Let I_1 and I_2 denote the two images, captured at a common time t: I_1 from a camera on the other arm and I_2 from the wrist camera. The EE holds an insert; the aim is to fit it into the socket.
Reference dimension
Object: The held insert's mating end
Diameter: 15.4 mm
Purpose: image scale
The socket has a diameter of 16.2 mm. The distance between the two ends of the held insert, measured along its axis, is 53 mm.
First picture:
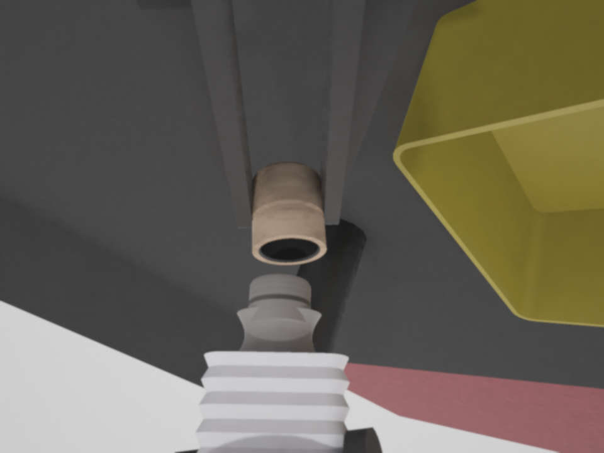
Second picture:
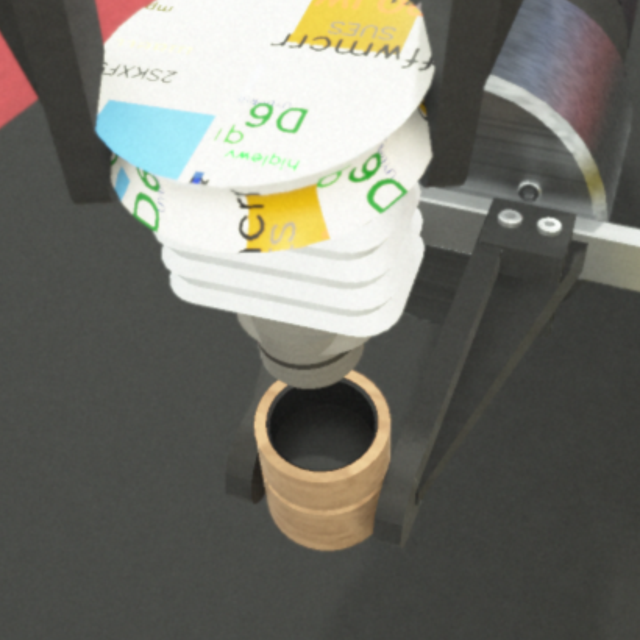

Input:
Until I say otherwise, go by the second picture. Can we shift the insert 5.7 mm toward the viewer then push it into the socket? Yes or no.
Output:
No. Tilt the insert's tail end 3° to the right and 2° toward the viewer, pivoting on its tip. Then make that move, and slide it straight in.
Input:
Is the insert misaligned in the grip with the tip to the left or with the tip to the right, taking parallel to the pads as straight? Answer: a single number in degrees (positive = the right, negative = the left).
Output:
6
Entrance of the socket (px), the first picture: [289, 251]
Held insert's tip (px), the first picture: [280, 284]
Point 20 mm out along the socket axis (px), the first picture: [292, 322]
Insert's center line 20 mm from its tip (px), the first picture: [277, 365]
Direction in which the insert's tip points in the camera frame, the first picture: [0.02, -0.89, 0.46]
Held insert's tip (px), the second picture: [312, 347]
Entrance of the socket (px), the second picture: [322, 421]
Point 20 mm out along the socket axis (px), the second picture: [314, 344]
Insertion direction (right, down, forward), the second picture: [0.07, 0.66, 0.75]
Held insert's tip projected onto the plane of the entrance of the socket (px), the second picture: [316, 390]
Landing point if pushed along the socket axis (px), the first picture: [279, 244]
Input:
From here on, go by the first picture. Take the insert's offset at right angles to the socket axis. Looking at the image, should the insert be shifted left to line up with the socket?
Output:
No
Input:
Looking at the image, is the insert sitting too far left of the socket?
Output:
Yes
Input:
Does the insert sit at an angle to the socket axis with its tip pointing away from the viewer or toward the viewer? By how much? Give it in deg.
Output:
1° away
